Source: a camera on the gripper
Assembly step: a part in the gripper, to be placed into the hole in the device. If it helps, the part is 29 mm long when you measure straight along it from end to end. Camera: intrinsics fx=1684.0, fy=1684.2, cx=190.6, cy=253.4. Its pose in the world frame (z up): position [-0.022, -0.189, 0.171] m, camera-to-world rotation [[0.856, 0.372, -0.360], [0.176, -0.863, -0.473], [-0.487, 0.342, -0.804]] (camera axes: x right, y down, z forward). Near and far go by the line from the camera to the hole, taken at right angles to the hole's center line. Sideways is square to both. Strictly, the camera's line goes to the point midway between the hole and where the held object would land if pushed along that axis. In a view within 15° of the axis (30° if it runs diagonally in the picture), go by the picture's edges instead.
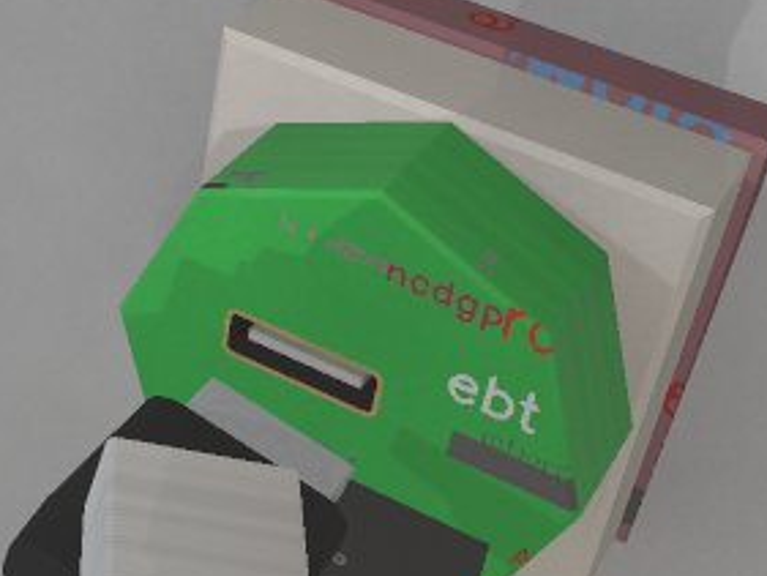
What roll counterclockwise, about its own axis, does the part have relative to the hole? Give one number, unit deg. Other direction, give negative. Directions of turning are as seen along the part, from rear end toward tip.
-10
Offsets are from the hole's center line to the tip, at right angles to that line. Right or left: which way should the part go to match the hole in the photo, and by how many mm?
Left, 3 mm
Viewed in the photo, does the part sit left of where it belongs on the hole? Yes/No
No
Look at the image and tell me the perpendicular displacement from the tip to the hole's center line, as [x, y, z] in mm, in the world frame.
[-3.2, -0.1, 0.0]
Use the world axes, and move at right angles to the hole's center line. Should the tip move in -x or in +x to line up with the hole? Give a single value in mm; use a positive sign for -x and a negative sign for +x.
3
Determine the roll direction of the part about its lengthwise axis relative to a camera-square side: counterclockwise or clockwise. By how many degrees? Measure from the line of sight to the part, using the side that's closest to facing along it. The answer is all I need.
Counterclockwise, 13°
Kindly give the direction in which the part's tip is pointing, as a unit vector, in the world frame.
[0.00, 0.13, -0.99]
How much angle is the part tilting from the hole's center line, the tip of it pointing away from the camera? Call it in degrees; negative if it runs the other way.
0
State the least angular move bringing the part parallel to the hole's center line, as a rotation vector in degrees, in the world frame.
[0, 0, 0]
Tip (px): (277, 434)
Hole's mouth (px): (300, 362)
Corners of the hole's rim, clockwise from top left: (232, 311), (379, 377), (370, 414), (226, 348)
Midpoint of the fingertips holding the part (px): (165, 556)
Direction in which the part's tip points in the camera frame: [0.51, -0.45, 0.73]
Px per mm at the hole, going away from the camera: 7.4
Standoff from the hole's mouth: 11 mm
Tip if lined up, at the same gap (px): (247, 420)
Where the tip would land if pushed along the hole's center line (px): (329, 375)
